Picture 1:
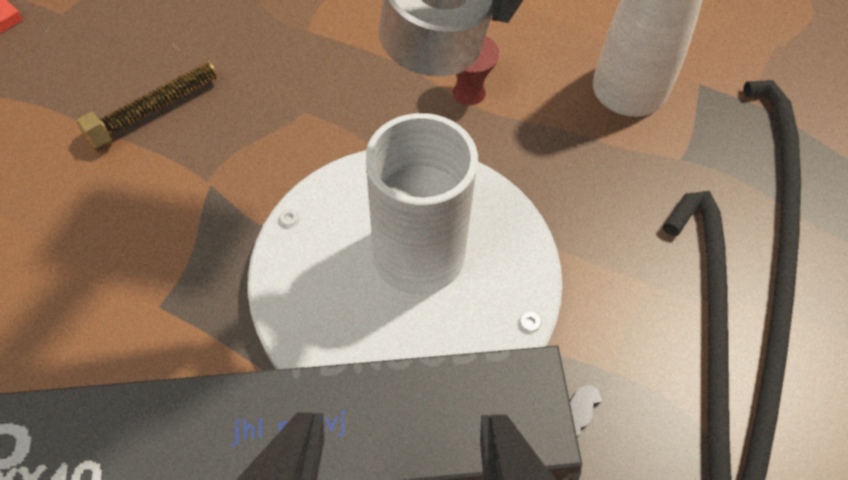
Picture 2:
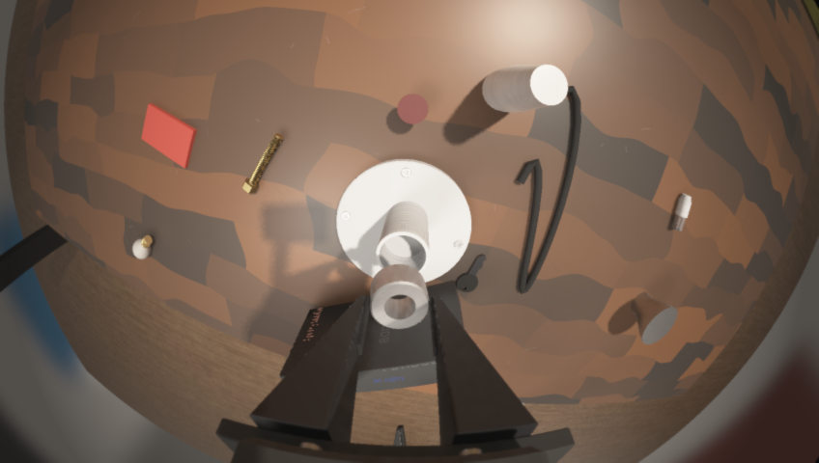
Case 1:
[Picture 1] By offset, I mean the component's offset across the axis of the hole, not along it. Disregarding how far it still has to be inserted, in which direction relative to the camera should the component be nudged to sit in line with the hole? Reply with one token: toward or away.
toward

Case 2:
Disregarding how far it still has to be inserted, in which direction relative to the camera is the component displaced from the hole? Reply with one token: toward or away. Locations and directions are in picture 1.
away

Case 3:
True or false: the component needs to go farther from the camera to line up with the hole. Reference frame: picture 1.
False

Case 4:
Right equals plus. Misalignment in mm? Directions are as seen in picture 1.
1 mm

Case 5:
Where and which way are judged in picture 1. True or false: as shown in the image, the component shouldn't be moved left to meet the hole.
False

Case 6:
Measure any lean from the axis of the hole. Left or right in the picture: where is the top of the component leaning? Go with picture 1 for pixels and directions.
Right

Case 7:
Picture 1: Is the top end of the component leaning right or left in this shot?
Right.
